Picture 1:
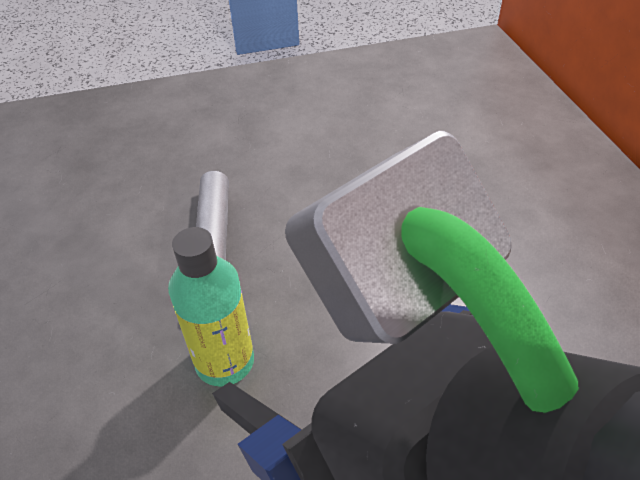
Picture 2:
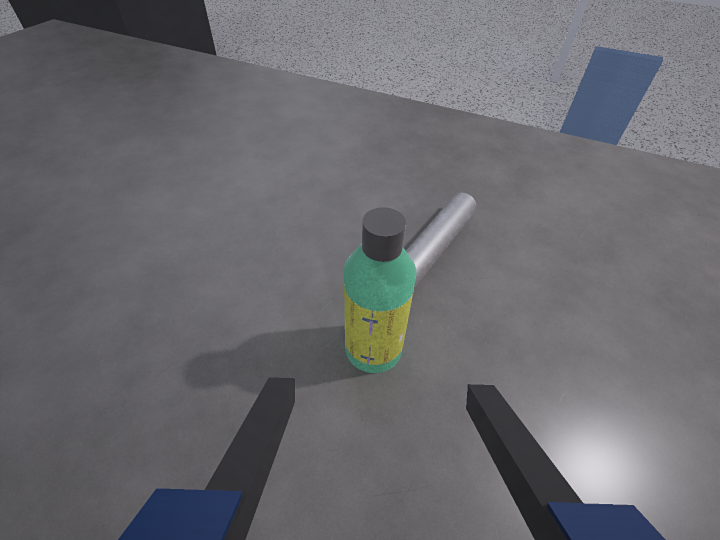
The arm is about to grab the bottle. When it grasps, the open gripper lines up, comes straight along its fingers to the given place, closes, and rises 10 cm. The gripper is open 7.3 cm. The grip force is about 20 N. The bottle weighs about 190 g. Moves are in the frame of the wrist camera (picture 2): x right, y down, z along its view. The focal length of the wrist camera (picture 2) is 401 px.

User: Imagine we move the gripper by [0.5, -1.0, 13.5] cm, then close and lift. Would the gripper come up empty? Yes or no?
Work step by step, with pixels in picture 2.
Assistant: Open fingertips: [330, 323] and [426, 326]
Their height above the table: 6.9 cm
Way in: clear.
The fingers overlap it by 1.1 cm from their tips.
They meet a corner or a slope.
That's too steep for friction to hold.
Answer: Yes

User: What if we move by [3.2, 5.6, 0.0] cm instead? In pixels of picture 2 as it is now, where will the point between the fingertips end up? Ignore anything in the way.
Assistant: [456, 522]

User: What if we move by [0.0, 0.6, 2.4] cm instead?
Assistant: [378, 389]
